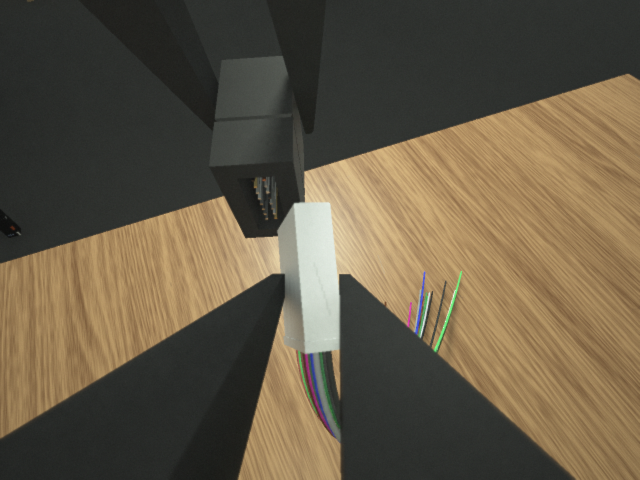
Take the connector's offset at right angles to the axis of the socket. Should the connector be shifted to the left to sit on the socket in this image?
Yes

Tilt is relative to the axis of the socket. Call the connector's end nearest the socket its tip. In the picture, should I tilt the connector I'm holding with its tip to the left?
No

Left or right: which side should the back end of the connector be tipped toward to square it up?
Left

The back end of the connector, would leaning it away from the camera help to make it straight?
No

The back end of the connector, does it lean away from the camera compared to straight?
Yes

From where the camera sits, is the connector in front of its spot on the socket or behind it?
in front
